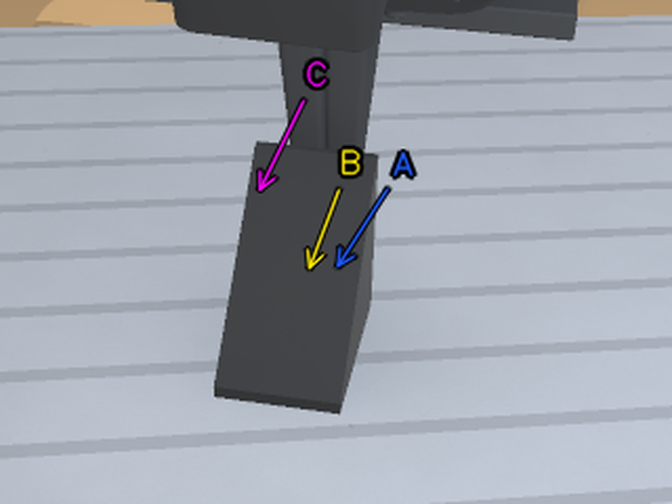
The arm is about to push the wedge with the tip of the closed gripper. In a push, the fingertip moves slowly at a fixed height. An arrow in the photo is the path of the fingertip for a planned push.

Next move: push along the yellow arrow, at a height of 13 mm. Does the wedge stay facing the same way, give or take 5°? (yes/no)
yes
